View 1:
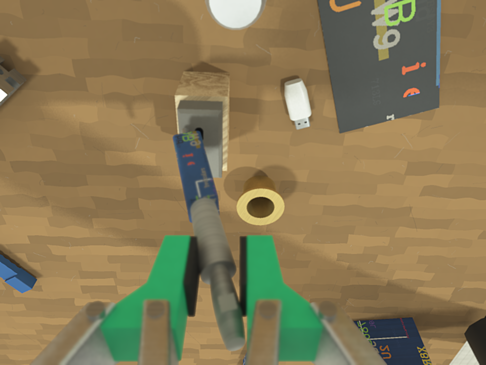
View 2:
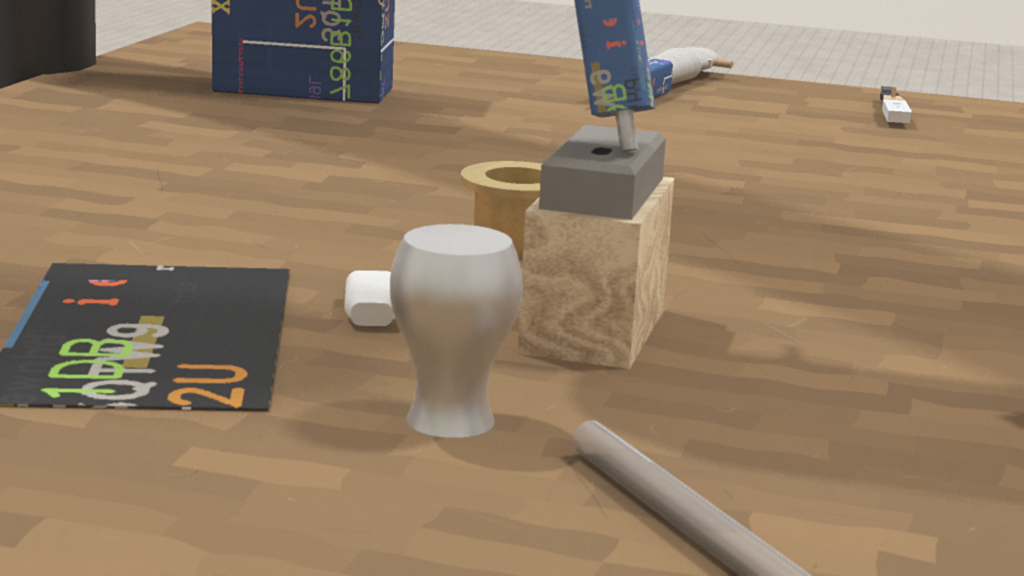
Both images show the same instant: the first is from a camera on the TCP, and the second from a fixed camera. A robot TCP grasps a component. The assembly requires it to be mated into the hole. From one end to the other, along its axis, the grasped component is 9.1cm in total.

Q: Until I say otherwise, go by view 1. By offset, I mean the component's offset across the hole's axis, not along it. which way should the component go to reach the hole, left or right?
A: right

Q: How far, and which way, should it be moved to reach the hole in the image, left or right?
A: 6.0 mm right

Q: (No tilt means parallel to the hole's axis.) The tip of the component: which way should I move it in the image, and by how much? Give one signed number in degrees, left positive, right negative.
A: -18°

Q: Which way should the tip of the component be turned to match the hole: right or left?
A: Right

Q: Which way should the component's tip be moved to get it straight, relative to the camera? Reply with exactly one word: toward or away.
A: away

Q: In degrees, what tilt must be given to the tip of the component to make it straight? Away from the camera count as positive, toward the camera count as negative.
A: +10°

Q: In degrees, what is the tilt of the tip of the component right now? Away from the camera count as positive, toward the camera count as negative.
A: -10°
